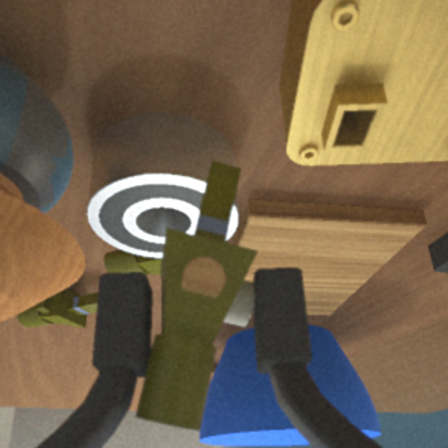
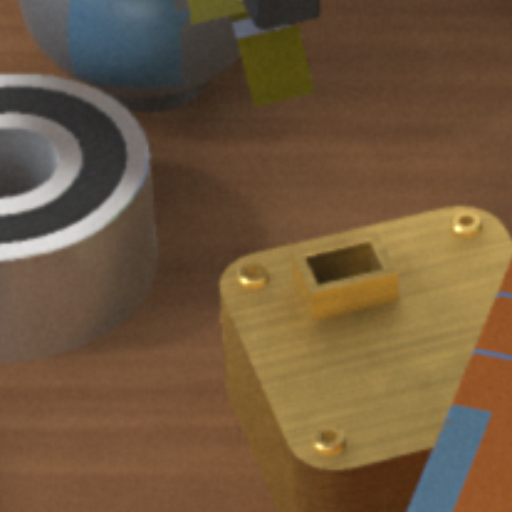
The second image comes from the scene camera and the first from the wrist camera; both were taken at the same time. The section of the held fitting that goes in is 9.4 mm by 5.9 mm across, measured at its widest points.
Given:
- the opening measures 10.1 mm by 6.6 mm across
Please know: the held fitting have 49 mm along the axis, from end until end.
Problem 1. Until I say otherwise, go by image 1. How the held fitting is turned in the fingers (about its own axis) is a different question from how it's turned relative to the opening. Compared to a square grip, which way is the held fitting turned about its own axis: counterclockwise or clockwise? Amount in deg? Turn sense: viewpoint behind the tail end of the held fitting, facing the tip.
10 degrees clockwise

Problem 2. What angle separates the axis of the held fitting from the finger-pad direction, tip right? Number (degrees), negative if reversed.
13

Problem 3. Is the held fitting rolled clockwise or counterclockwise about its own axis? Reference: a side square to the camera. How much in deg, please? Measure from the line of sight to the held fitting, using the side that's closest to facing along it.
4 degrees clockwise

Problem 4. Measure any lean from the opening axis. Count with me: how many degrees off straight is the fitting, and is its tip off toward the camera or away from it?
4 degrees, toward the camera.

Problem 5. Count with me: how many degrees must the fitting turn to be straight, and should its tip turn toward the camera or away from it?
4 degrees, away from the camera.

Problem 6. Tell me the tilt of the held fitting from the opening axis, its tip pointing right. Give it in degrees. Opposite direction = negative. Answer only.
14

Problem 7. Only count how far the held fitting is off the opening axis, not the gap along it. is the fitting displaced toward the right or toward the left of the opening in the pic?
toward the left

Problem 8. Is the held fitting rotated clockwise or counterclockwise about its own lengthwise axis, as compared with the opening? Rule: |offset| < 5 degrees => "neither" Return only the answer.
clockwise

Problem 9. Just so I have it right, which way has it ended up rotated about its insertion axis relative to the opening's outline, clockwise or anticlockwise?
Clockwise
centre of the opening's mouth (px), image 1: (353, 129)
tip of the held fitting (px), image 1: (222, 175)
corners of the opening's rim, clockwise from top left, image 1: (344, 111), (377, 110), (362, 145), (332, 146)
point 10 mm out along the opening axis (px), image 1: (361, 167)
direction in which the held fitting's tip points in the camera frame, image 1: [0.20, -0.94, 0.27]
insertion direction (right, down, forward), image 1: [-0.02, -0.92, 0.40]
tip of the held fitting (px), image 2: (283, 91)
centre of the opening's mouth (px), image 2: (344, 261)
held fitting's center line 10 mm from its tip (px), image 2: (268, 34)
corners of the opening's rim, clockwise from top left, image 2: (304, 255), (369, 240), (383, 268), (318, 283)
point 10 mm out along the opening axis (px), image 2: (342, 210)
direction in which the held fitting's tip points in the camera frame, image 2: [0.21, 0.87, 0.45]
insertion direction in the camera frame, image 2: [0.02, 0.79, 0.61]
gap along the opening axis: 10.9 mm
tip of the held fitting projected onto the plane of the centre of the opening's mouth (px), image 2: (285, 147)
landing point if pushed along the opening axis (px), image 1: (220, 134)

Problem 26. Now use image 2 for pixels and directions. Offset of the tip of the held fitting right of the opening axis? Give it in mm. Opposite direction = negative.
-8.1

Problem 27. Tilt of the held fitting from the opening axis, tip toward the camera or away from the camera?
toward

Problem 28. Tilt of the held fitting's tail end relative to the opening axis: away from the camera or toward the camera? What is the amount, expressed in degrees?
11 degrees away
